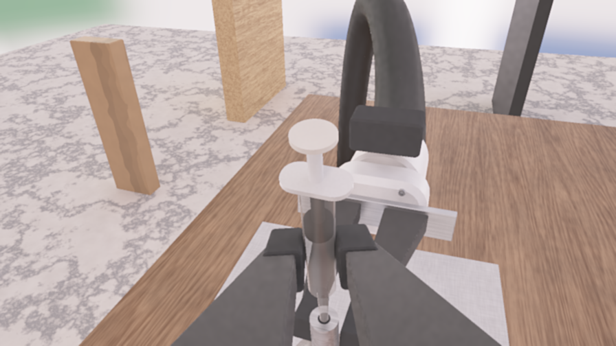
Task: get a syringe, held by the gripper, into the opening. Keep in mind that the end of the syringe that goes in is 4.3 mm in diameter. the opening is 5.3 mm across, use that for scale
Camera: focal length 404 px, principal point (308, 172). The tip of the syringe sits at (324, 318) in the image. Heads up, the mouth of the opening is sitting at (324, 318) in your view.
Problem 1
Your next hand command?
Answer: Swing the syringe's rear end 6.1° to the far side, pivoting on its tip. Shift the syringe 2 mm to the far side. Then push it straight in.
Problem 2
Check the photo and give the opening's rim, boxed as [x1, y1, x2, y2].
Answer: [317, 312, 330, 324]
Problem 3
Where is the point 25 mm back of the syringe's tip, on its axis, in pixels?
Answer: (322, 284)
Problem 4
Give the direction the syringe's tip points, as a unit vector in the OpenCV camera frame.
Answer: [0.06, 0.72, 0.69]
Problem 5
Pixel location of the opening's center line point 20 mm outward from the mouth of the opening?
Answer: (322, 287)
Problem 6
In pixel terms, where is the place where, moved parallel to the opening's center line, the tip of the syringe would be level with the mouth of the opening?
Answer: (324, 322)
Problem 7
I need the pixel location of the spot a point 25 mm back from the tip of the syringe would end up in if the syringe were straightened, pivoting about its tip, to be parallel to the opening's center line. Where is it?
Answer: (322, 278)
